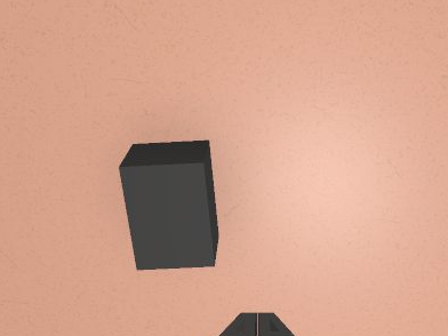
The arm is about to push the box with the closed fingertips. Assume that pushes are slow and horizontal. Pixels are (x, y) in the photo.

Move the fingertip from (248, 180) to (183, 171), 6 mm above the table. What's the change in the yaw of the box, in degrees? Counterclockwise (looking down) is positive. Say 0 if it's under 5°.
38
